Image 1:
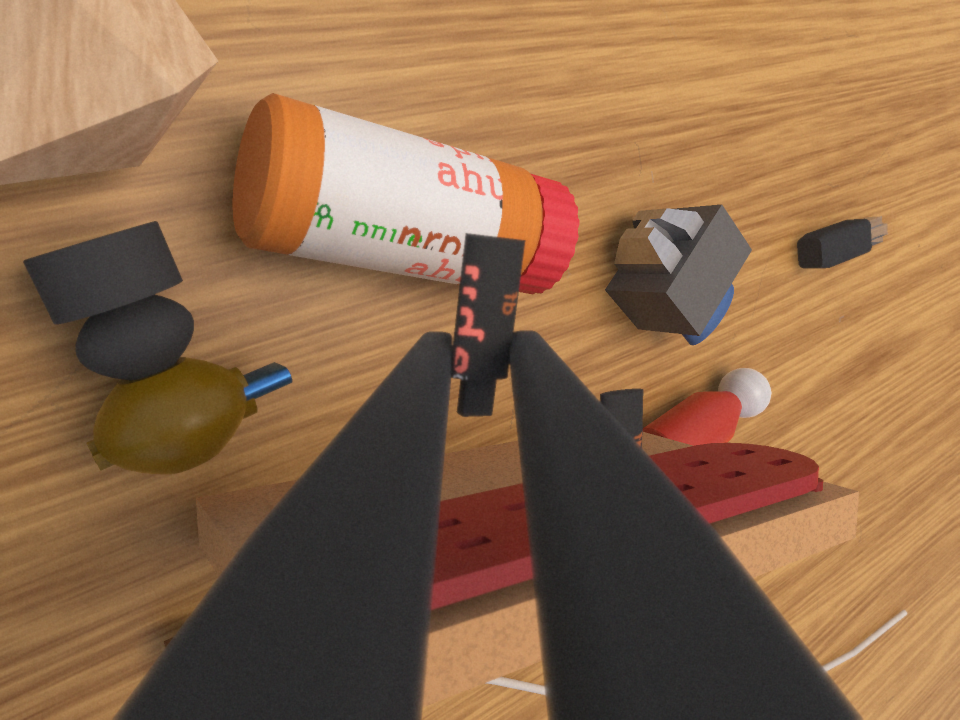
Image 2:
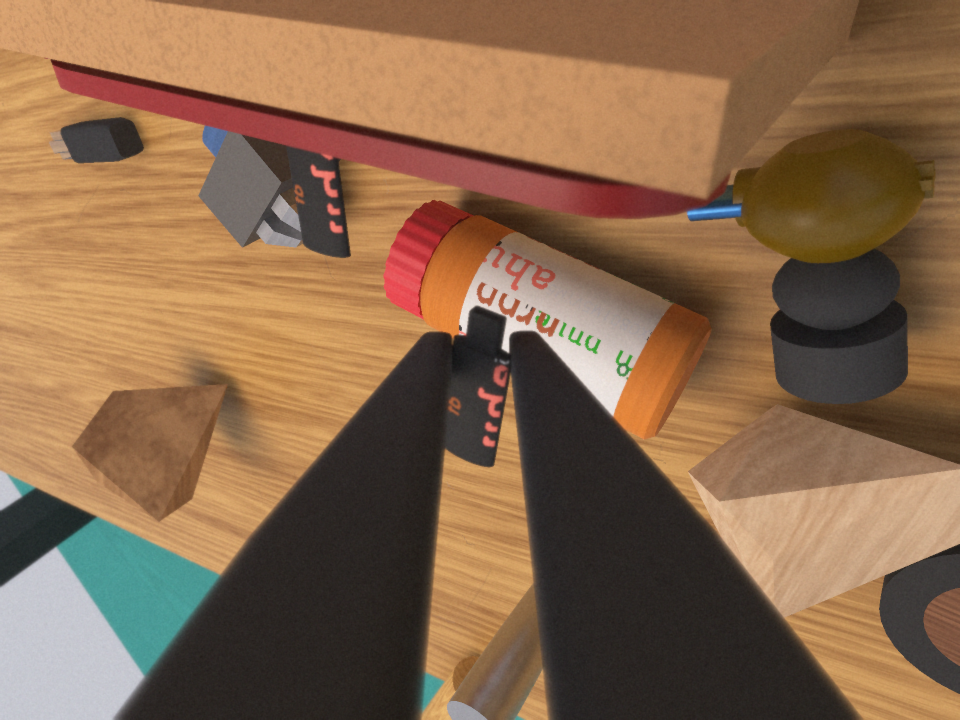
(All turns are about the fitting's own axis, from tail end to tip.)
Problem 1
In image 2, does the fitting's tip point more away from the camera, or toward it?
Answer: toward
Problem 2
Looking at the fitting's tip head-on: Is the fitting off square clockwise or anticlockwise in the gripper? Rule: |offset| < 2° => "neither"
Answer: clockwise
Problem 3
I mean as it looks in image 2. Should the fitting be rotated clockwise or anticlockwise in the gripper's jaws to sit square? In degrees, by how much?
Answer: anticlockwise, 30°
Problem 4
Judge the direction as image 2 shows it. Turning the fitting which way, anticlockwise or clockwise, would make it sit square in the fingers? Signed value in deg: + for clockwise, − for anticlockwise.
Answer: -30
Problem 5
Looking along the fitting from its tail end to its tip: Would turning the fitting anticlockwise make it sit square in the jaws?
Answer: no
